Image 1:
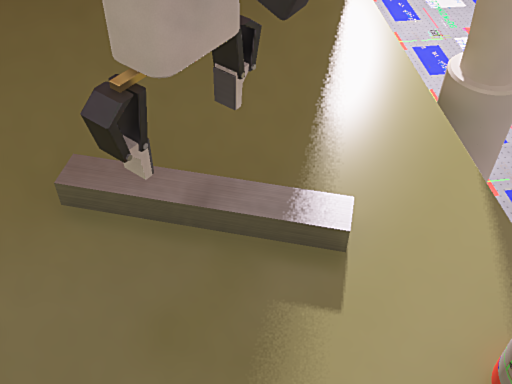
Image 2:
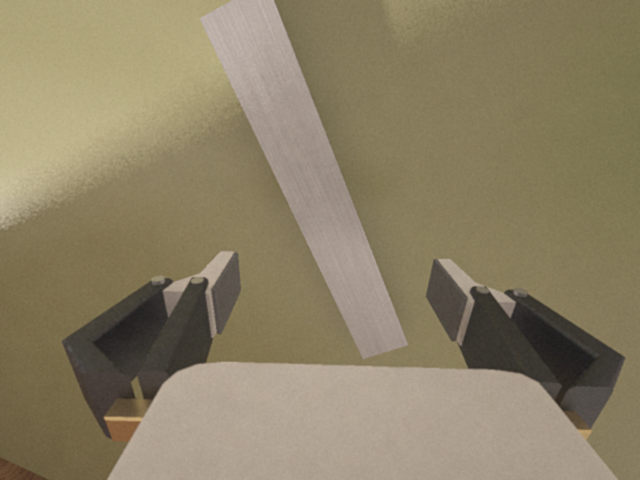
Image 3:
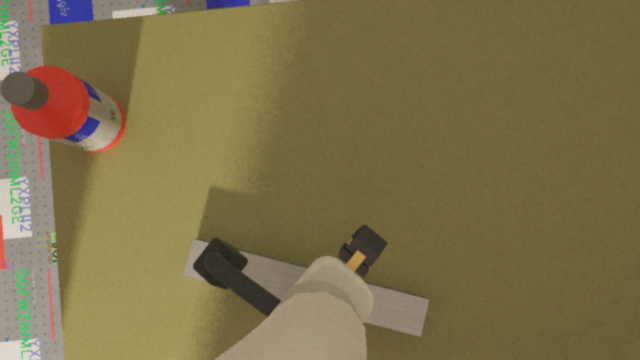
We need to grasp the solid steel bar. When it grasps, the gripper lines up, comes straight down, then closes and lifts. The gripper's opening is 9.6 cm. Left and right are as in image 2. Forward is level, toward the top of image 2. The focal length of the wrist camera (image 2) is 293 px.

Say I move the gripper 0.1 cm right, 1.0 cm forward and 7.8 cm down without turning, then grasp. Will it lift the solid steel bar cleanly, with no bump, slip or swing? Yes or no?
No
